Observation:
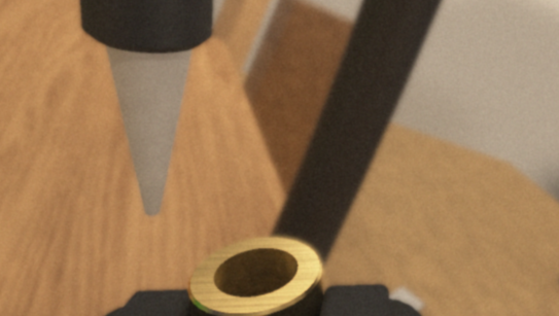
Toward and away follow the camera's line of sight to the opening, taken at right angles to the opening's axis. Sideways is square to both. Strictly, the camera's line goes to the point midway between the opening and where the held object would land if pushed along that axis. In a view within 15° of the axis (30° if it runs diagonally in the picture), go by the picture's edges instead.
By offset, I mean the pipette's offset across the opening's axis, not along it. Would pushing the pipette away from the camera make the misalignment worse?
Yes
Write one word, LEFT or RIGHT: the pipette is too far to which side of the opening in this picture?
LEFT
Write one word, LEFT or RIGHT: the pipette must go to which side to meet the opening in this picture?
RIGHT
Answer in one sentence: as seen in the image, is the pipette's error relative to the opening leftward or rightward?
Its error is leftward.
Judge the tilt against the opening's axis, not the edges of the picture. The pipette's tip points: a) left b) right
a
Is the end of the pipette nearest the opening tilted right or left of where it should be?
left
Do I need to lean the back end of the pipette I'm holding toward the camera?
No.
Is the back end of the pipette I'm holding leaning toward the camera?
Yes.
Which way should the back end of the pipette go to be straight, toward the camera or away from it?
Away from the camera, by 10°.
